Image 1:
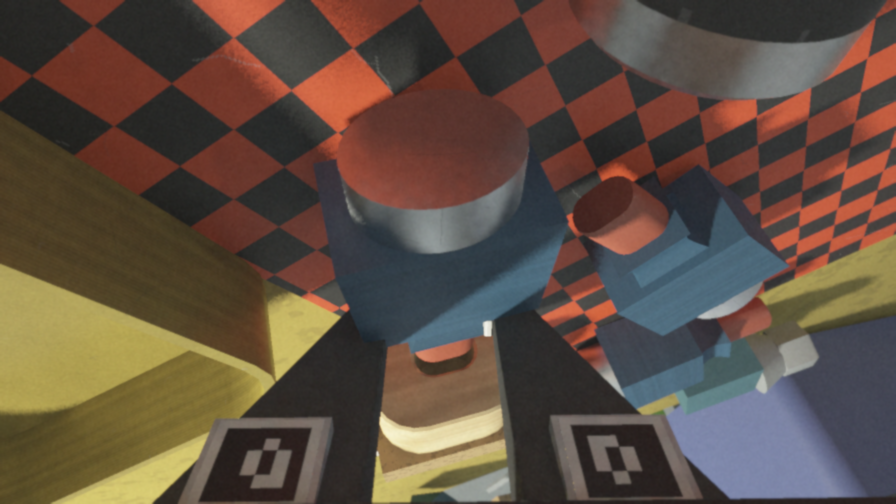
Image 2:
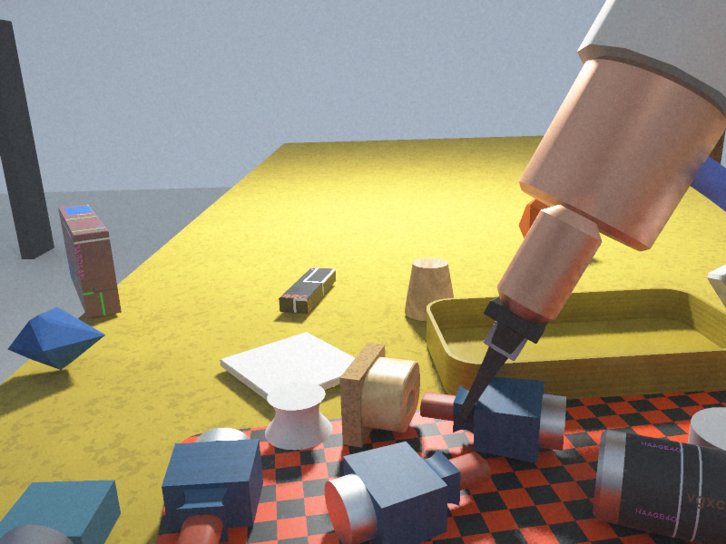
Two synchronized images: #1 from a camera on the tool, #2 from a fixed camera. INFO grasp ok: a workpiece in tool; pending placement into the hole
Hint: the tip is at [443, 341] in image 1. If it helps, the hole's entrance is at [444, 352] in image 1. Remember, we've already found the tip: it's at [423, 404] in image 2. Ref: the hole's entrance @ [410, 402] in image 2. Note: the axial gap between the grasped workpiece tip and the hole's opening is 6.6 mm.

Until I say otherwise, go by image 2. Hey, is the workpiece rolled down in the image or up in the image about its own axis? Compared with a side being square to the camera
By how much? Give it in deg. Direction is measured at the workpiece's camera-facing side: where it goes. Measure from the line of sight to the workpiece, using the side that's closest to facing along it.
30° down
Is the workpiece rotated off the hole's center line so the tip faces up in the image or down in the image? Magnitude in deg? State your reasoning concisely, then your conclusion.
Tip at [423, 404]
50 mm back along its center line: [524, 417]
If it were straight, that would be at [524, 418]
The difference has a component of 0.2 px up in the image
At about 2.11 px/mm, that's 0.2 / 2.11 = 0.1 mm
Its tail end leans asin(0.1 / 50) = 0° that way
Answer: 0°
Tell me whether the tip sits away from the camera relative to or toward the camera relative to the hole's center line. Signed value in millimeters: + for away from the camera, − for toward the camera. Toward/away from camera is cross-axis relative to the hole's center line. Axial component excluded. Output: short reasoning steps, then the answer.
Image 2: tip at [423, 404], hole at [410, 402]
Image 1: tip at [443, 341], hole at [444, 352]
Let g be the gap along the axis, d the offset away from image 2's camera, and s the offset downward in image 2
s ≈ 0.1 mm
In image 2 it looks 6.5 mm out along the axis: 0.98 g + 0.22 d = 6.5
In image 1 it looks 0.0 mm across the axis (right is positive): -0.95 d + 0.3 s = 0.0
Solving: g = 6.6 mm, d = 0.0 mm
Answer: 0.0
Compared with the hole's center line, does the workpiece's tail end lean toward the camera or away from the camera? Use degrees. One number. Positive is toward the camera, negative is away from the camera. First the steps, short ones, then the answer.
If it were straight, the workpiece would be seen about 78° from end-on
It's seen about 79° from end-on
Its tail end leans 79 - 78 = 1° away from the camera, so its tip points toward the camera
Answer: -1
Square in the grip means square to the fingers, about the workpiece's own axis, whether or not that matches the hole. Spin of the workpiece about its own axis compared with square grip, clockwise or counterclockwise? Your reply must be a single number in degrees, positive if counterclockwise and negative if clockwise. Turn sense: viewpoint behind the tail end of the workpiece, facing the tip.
15
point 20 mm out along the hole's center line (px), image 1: [442, 316]
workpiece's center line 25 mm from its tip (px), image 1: [441, 291]
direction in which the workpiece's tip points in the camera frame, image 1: [0.02, 0.55, 0.83]
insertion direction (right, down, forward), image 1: [0.01, 0.55, 0.83]
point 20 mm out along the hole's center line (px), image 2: [449, 407]
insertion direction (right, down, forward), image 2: [-0.95, -0.07, 0.31]
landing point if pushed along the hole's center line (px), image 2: [410, 402]
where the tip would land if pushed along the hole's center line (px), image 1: [444, 352]
